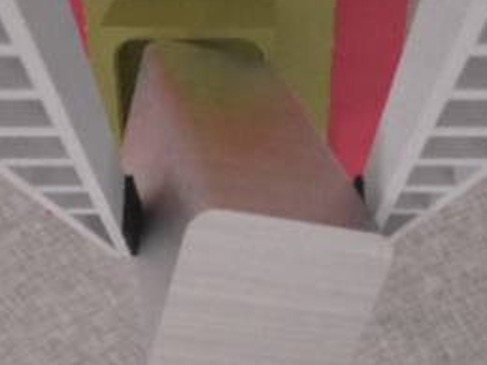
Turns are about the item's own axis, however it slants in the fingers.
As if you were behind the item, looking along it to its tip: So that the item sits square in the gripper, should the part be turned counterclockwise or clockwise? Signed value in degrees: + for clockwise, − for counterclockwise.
-16
